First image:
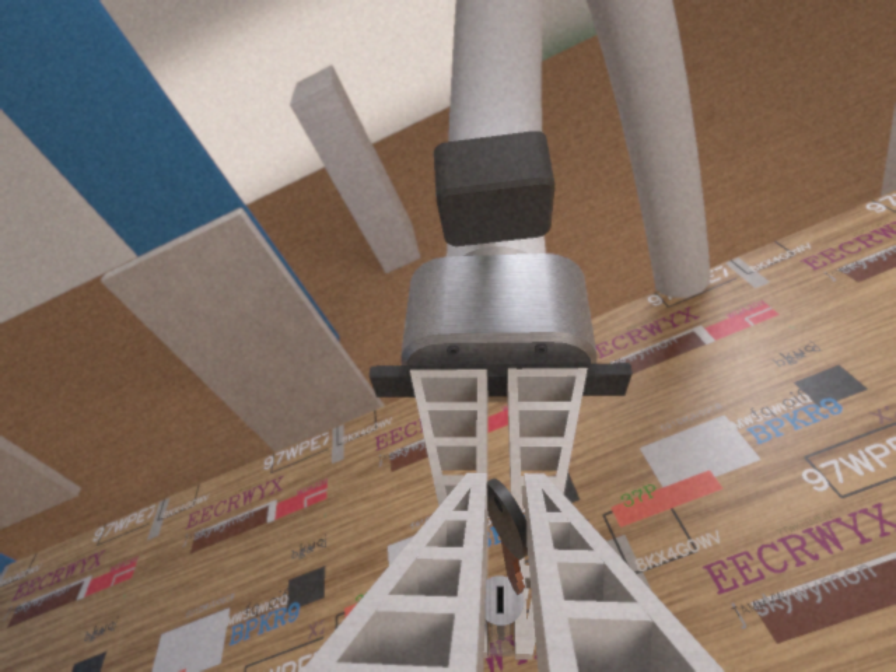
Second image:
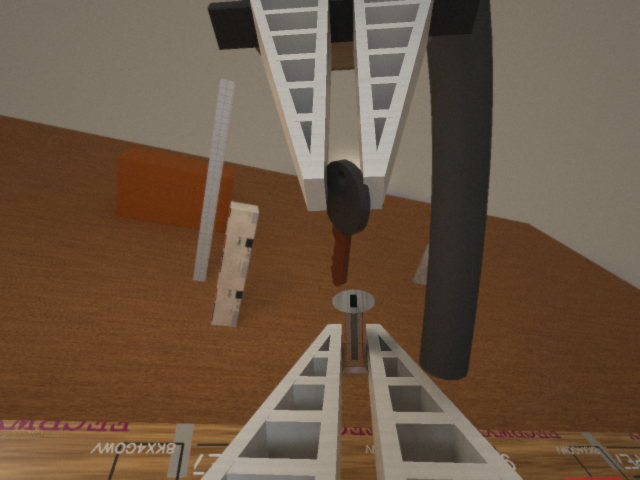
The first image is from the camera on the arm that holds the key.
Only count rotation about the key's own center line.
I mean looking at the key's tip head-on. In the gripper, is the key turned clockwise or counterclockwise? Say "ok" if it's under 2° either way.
Clockwise
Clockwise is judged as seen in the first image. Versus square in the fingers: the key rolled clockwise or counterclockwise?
Counterclockwise
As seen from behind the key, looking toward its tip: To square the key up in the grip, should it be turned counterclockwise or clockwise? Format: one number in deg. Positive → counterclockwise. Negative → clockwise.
-31
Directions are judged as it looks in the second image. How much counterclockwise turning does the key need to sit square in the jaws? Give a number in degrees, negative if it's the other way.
-31
